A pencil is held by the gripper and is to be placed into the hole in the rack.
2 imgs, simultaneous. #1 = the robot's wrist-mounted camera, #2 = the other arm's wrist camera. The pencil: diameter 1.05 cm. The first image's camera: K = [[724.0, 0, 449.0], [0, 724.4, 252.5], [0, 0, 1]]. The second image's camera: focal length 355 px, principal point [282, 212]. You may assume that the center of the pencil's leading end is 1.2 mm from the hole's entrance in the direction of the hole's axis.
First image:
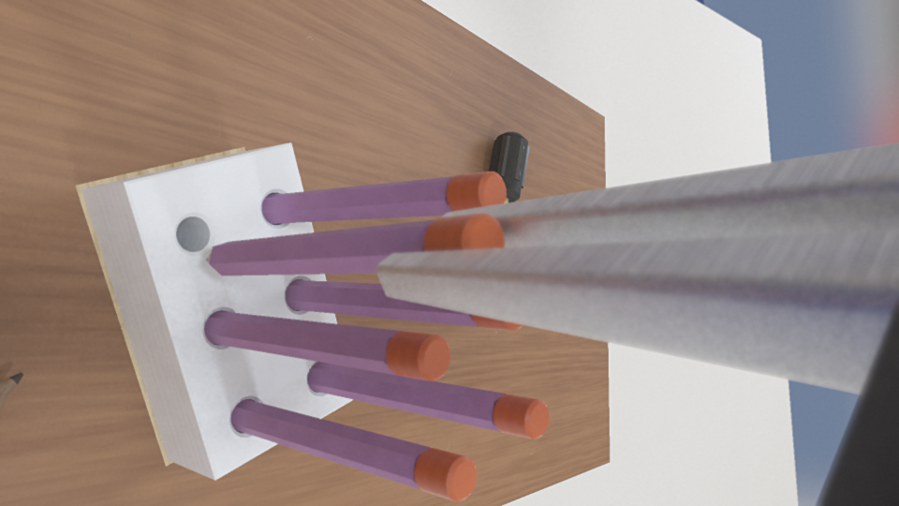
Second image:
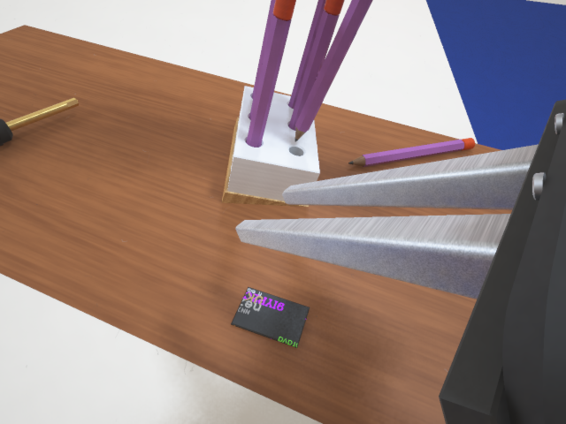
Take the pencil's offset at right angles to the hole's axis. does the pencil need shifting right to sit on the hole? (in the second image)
yes
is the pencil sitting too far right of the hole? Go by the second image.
no
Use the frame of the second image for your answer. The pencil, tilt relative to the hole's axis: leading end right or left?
Left
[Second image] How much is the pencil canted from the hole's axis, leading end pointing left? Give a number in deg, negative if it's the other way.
6
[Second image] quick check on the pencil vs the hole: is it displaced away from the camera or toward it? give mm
away from the camera, 8.1 mm
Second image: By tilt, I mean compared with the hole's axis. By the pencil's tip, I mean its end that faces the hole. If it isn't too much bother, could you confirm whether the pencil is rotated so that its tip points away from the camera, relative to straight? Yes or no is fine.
Yes
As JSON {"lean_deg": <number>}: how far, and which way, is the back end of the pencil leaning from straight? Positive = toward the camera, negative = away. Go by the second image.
{"lean_deg": 2}
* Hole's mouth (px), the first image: [195, 234]
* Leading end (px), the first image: [207, 259]
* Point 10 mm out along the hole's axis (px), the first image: [211, 233]
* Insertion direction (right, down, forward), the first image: [-0.73, 0.00, 0.69]
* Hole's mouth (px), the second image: [296, 150]
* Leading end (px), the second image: [295, 141]
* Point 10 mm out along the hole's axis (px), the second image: [300, 138]
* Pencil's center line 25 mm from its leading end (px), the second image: [308, 113]
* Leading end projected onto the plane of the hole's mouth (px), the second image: [295, 142]
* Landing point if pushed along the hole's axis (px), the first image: [205, 259]
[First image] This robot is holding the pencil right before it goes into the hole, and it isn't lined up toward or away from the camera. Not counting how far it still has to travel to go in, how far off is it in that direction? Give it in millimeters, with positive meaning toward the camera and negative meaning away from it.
-3.4 mm
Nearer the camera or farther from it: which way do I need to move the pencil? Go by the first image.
Nearer the camera.
